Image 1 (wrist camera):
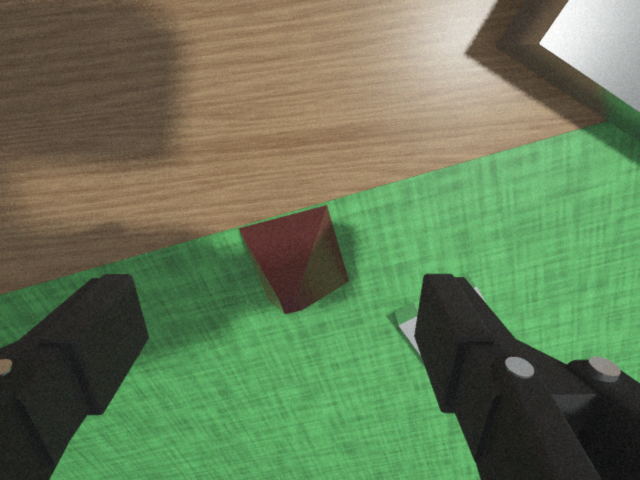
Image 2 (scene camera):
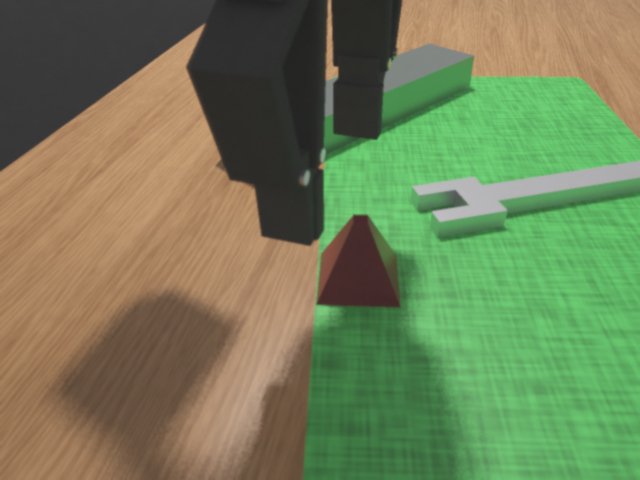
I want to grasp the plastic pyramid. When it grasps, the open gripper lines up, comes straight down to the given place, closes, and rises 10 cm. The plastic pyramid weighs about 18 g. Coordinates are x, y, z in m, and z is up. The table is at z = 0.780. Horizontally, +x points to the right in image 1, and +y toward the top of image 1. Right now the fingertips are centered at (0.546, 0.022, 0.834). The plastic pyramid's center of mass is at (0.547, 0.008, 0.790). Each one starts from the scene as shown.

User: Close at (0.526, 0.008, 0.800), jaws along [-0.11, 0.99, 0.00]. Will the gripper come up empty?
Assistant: Yes

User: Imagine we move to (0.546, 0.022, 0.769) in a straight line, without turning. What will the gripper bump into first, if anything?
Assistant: The table

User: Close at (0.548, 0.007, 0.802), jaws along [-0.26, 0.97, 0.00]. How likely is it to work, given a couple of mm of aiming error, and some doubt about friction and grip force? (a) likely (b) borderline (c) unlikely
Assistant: a

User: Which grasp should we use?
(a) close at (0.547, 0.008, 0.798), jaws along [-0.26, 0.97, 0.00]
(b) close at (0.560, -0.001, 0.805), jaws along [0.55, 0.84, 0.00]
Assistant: (a)

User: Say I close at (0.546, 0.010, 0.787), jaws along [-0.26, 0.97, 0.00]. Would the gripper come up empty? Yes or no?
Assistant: No

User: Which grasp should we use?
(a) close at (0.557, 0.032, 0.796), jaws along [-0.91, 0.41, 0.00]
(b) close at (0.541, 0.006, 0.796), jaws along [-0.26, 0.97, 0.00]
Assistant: (b)

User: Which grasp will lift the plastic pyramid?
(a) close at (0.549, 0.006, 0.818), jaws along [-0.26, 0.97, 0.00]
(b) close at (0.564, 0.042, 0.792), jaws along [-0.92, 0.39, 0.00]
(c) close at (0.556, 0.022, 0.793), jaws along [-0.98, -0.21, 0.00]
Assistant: (c)

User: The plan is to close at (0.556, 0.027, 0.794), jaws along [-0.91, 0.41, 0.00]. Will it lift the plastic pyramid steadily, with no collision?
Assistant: No

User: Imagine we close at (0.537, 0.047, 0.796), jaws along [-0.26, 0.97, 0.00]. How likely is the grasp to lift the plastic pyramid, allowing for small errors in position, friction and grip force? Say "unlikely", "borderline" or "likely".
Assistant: unlikely
